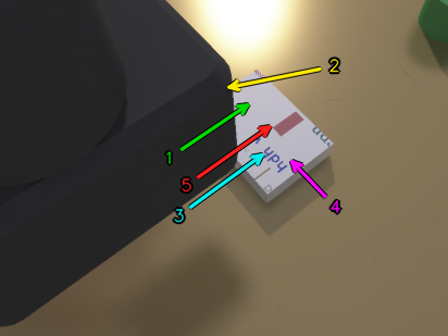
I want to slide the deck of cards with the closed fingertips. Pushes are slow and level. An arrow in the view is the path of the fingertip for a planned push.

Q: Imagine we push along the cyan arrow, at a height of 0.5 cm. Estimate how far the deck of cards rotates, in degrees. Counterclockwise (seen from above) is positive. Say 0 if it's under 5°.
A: 18
